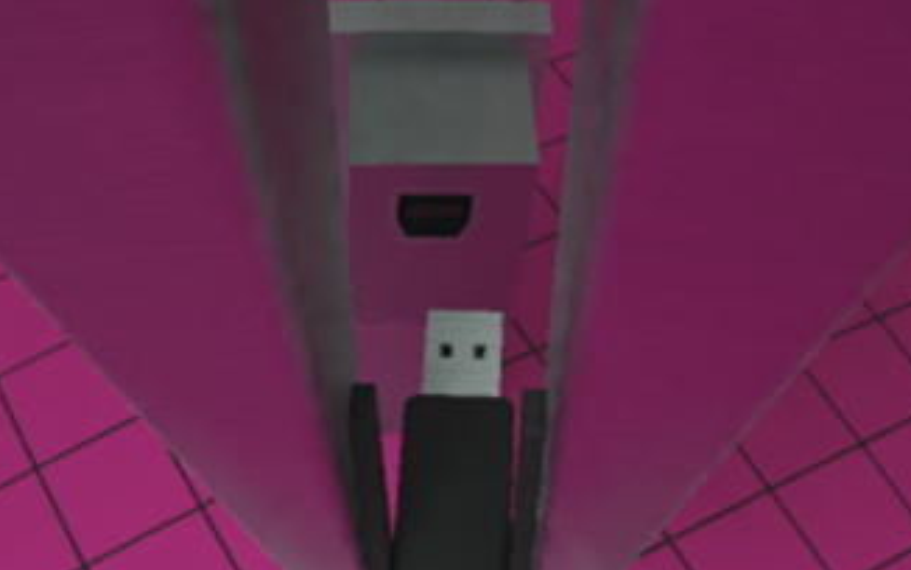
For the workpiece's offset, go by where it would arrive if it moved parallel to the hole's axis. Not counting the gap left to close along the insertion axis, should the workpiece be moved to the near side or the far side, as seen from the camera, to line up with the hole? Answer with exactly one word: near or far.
near
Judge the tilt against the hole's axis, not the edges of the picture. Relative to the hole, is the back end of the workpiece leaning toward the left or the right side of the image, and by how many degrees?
Toward the left side, 6.0 degrees
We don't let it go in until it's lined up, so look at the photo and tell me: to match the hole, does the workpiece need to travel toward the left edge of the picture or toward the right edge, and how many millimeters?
Toward the left edge, 3 mm
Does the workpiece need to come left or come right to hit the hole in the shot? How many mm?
Left, 3 mm
